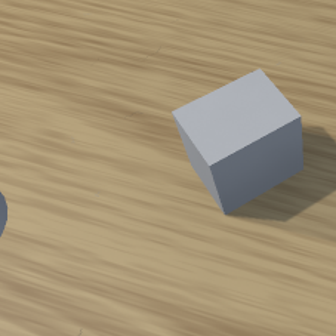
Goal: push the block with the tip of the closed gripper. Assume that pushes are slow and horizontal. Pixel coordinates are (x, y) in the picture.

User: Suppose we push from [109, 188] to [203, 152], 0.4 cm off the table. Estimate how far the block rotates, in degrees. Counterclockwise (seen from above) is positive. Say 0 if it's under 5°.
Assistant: -30
